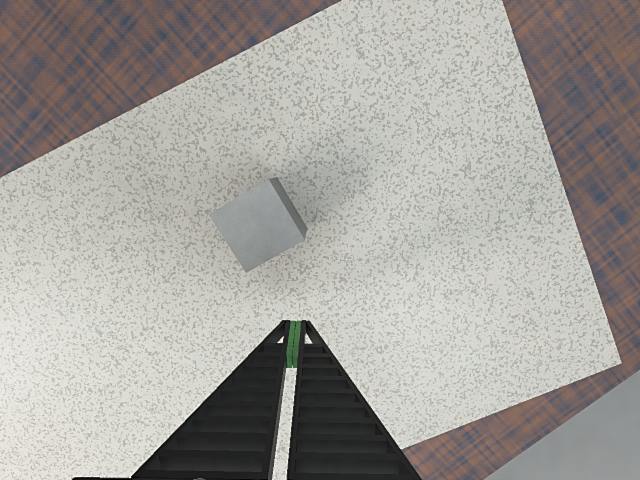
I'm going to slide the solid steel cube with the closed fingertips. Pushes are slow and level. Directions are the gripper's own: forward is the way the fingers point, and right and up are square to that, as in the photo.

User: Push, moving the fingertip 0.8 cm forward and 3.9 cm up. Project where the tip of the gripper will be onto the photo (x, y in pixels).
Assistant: (295, 235)

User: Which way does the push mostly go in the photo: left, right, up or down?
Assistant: up

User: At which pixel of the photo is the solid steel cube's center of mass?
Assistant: (262, 222)

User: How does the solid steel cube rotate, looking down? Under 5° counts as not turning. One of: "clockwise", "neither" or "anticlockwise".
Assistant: anticlockwise

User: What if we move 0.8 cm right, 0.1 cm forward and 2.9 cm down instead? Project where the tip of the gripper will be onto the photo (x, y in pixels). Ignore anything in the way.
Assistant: (314, 376)
